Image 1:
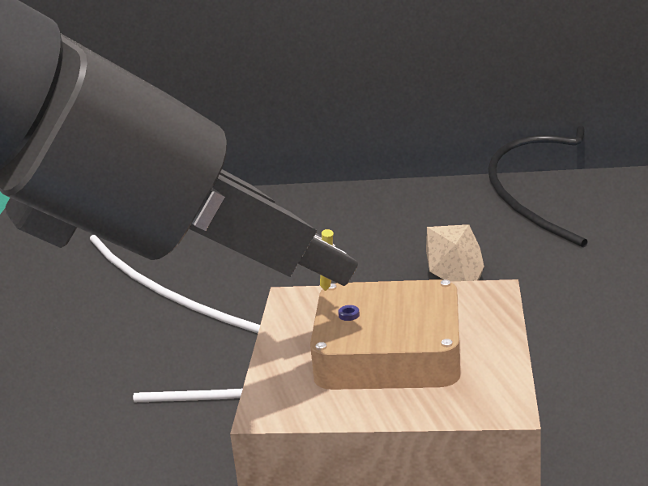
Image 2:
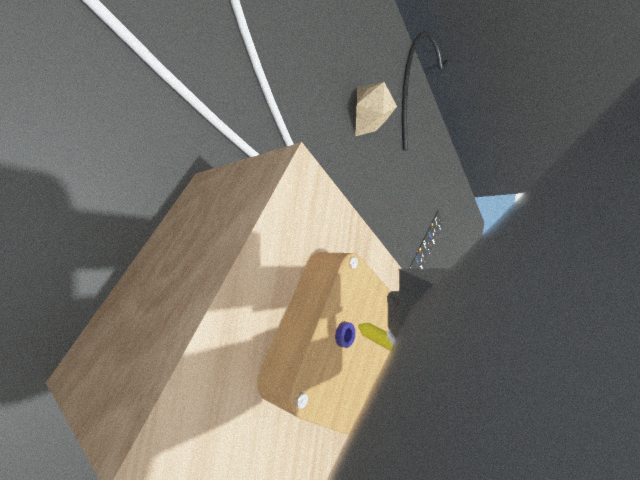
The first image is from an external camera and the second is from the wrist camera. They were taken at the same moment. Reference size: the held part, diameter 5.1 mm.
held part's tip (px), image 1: (325, 289)
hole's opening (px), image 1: (348, 309)
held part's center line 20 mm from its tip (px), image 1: (326, 256)
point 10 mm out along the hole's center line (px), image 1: (346, 291)
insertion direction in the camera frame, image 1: [0.09, 0.89, 0.44]
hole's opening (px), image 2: (349, 335)
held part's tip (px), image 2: (359, 325)
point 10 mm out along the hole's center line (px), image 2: (370, 340)
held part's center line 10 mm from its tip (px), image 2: (383, 338)
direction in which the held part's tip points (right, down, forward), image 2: [-0.72, -0.25, 0.65]
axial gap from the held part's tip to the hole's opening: 0.010 m
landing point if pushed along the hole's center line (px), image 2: (337, 320)
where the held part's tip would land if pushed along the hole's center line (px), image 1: (327, 308)

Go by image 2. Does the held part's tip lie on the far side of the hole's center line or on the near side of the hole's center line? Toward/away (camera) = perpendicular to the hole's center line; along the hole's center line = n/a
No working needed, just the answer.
near side

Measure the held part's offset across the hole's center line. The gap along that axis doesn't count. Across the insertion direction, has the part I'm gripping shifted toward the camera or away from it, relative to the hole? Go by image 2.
It has shifted toward the camera.

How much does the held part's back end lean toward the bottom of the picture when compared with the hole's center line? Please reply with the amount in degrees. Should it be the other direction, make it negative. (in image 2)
14

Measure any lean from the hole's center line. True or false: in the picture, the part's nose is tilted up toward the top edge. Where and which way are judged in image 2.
True

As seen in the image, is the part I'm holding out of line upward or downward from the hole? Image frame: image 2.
upward

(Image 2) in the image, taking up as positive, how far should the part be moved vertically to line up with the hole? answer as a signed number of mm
-4 mm
